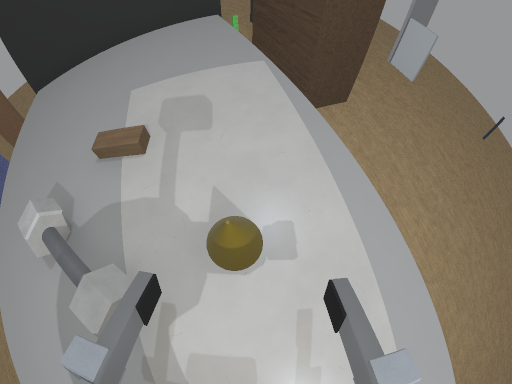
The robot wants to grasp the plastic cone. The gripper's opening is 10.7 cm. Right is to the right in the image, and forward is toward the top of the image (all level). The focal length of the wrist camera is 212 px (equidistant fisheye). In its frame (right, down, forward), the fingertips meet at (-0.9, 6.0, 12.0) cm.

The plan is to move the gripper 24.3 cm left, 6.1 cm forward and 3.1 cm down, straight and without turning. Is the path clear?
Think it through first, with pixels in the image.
Path of the gripper's tip: (241, 291) to (47, 205)
Height above the table: 6.8 cm to 3.7 cm
After 15.8 cm, a finger hits the dumbbell at (44, 215).
Answer: No.

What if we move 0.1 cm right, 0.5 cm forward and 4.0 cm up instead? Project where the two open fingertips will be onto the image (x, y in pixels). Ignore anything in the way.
(130, 271) and (355, 278)

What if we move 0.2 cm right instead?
(162, 284) and (328, 289)

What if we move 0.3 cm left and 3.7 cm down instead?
(173, 284) and (306, 289)

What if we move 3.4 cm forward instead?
(163, 233) and (322, 238)
